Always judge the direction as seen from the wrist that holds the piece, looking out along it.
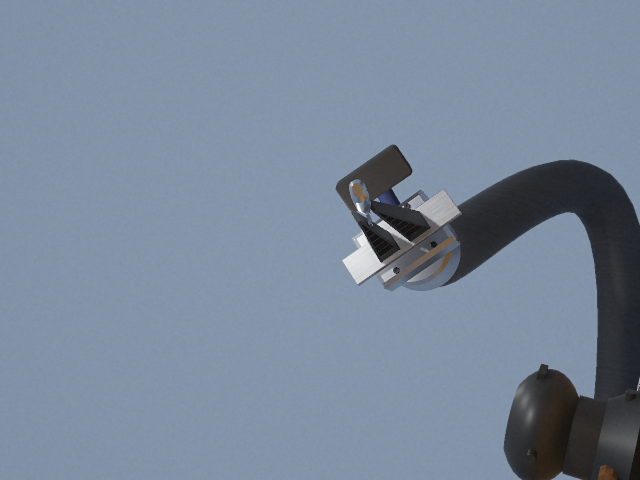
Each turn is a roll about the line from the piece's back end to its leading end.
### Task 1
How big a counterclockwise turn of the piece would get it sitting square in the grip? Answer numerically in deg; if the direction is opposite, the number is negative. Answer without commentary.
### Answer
-21
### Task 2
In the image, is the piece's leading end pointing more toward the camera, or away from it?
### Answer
Toward
